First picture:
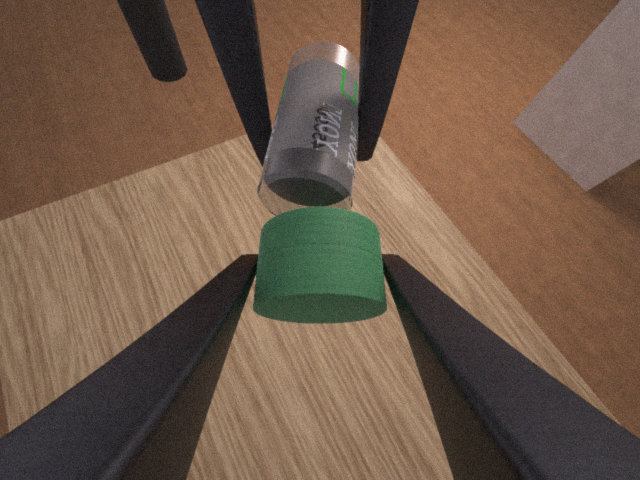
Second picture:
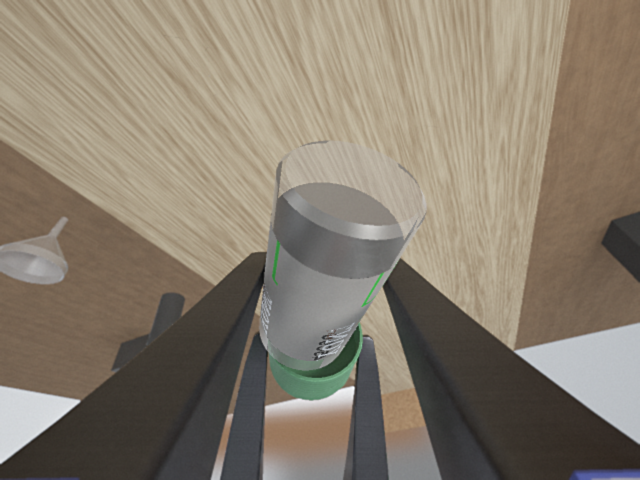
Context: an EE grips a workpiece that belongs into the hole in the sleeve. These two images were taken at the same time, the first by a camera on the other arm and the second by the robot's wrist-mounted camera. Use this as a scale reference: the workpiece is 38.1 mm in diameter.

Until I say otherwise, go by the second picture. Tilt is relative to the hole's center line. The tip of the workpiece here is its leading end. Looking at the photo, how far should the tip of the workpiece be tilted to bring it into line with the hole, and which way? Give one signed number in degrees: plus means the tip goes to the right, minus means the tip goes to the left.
6°

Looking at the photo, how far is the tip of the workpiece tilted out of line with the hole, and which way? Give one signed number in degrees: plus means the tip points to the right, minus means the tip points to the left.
-6°

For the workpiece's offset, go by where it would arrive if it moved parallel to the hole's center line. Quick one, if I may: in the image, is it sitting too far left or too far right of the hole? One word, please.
left

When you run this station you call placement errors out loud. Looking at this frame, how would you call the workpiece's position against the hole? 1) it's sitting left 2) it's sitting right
1

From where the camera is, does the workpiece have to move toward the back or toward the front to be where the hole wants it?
back

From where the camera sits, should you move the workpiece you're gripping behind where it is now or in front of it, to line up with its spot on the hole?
Behind
